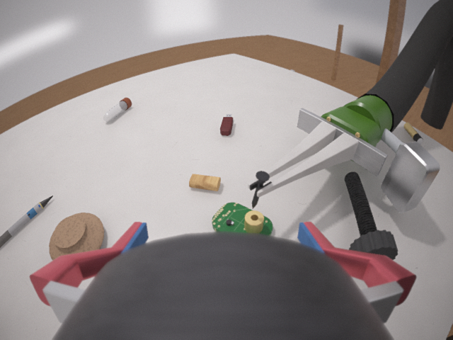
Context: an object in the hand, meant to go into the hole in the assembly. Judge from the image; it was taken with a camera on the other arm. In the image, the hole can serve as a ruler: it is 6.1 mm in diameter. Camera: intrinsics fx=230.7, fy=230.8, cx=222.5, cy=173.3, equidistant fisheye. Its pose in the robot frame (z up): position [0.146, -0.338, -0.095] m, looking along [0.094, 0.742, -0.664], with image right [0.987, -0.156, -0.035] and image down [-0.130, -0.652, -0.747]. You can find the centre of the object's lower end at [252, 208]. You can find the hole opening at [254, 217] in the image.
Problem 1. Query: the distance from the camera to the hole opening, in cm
18.3 cm
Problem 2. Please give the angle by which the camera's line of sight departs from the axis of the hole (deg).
38°
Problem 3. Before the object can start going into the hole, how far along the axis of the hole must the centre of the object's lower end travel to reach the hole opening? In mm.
8.1 mm
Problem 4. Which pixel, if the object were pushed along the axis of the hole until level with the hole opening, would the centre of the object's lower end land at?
[252, 215]
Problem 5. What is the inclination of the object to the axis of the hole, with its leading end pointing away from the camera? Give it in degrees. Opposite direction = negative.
-2
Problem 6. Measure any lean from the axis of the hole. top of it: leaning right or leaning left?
right
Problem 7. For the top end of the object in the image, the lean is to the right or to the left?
right
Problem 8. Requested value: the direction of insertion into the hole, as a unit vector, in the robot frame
[0.00, 0.00, -1.00]
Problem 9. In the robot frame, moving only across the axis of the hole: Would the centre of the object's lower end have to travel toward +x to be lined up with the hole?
yes
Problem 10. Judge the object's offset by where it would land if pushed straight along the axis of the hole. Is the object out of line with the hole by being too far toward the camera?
No
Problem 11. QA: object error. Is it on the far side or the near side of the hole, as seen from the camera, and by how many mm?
Far side, 2.2 mm
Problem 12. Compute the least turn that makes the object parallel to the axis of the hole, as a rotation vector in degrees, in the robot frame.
[-1, -8, 0]
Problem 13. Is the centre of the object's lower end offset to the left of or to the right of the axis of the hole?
left
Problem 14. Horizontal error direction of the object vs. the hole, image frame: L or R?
L
